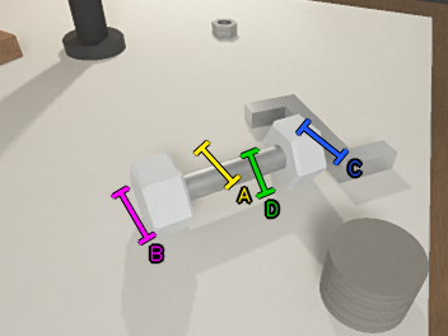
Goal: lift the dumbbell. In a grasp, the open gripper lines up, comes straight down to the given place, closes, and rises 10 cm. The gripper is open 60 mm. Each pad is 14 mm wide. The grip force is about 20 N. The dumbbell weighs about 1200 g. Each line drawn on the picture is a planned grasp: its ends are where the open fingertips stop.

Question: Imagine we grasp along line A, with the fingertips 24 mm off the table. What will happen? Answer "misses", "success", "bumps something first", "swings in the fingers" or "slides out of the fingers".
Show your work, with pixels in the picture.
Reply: Open fingertips: (201, 148) and (232, 182)
Way in: a finger hits the dumbbell at (239, 166).
Answer: bumps something first
